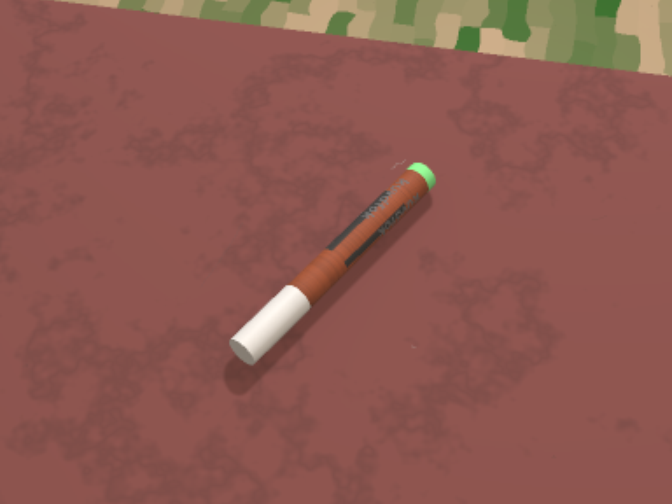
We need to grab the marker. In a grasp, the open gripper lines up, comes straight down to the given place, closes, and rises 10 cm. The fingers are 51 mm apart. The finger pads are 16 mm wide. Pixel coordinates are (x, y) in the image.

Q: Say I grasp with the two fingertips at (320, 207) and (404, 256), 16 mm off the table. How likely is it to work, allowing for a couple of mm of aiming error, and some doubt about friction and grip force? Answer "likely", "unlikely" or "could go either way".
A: unlikely
